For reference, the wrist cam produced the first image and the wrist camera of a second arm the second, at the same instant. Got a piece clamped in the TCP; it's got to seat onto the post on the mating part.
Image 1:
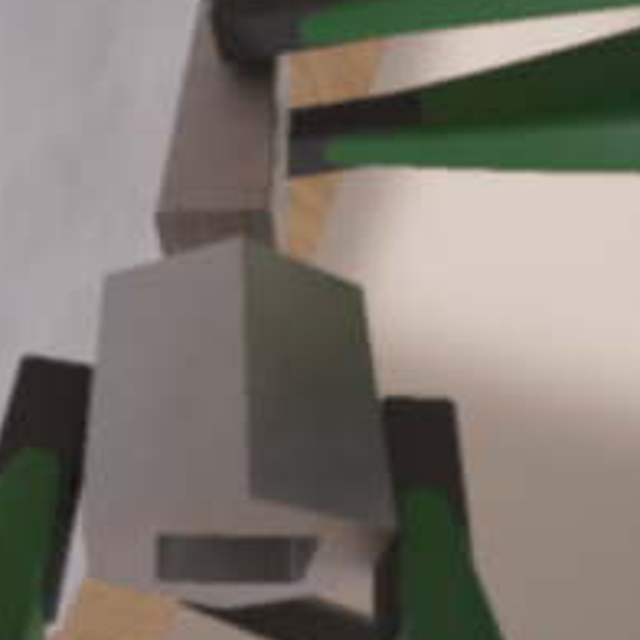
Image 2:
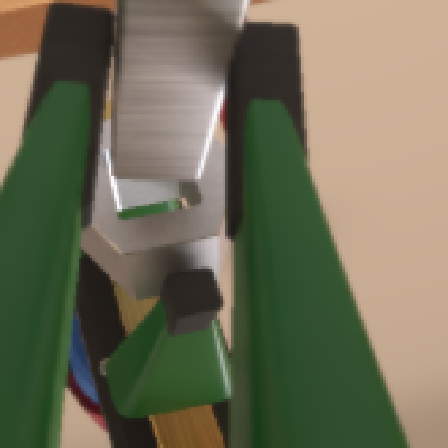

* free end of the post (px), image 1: (218, 252)
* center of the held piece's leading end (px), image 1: (229, 322)
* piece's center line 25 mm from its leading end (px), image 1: (233, 551)
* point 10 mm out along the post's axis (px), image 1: (210, 321)
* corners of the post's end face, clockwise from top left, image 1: (151, 211), (271, 208), (282, 289), (170, 291)
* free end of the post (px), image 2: (155, 141)
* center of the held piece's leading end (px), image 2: (151, 177)
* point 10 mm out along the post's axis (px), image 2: (151, 166)
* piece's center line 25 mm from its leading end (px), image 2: (159, 231)
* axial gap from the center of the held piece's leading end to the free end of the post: 10.3 mm
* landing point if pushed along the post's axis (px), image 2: (154, 153)
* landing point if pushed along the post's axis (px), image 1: (236, 251)

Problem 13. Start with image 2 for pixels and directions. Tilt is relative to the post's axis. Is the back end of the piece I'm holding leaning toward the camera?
Yes.

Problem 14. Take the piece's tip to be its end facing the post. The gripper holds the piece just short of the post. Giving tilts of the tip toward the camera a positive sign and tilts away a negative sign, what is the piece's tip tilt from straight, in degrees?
-3°

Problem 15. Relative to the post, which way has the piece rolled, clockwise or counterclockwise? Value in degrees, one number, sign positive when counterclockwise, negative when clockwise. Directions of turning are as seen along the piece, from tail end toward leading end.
-12

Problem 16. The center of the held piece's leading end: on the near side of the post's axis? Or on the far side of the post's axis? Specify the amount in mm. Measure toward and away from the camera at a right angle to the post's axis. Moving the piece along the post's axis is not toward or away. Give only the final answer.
near side, 1.9 mm

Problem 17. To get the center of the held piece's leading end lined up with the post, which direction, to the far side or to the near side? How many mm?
far side, 1.9 mm
